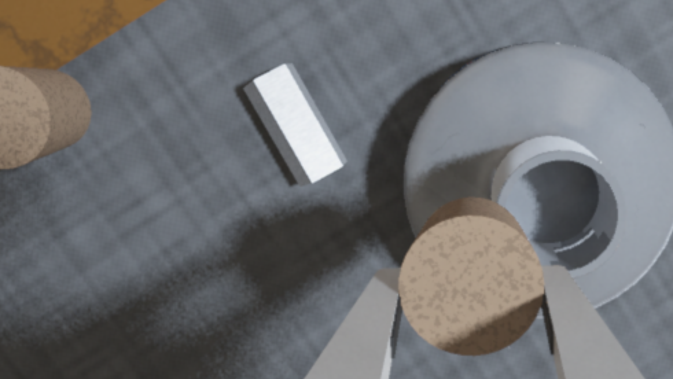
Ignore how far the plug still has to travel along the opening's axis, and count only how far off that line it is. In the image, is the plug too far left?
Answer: Yes
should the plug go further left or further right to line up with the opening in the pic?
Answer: further right
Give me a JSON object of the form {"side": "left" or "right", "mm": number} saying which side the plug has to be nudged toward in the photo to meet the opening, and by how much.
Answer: {"side": "right", "mm": 21.3}
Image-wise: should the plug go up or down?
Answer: Up
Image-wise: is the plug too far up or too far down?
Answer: Too far down
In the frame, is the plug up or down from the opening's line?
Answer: It's down from the line in the frame.
